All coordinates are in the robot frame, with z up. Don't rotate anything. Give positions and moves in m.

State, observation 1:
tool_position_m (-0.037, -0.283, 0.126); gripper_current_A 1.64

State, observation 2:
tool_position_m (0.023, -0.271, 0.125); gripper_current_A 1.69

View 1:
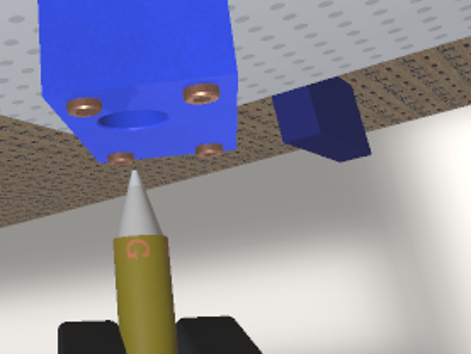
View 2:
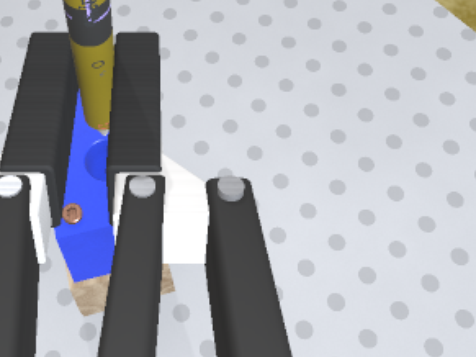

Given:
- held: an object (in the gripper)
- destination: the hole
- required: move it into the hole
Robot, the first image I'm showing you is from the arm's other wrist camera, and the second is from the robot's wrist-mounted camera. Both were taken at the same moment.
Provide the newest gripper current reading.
1.69 A
